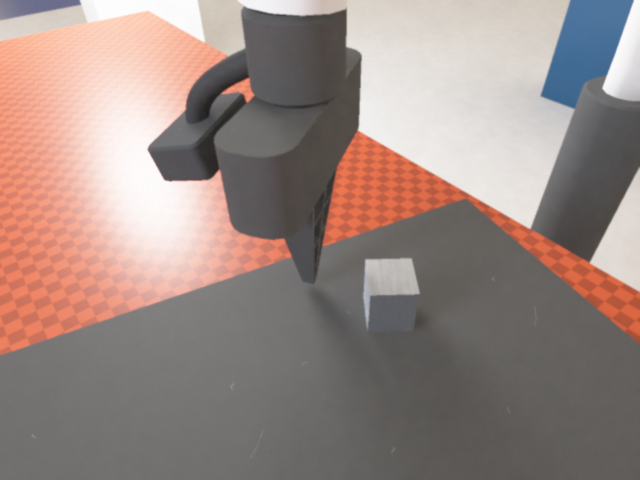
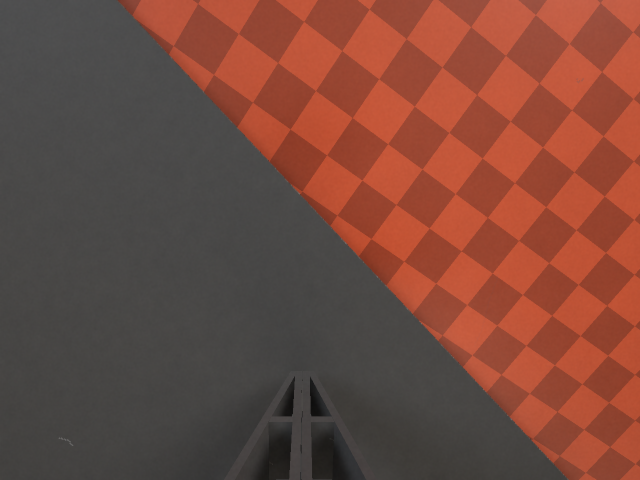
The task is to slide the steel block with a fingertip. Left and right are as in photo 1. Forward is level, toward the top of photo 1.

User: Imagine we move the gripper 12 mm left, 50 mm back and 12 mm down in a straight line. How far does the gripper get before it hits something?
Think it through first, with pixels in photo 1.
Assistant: Path of the gripper's tip: (309, 280) to (290, 348)
Height above the table: 5 mm to -7 mm
After 22 mm, a finger hits the table at (296, 303).
Answer: About 22 mm
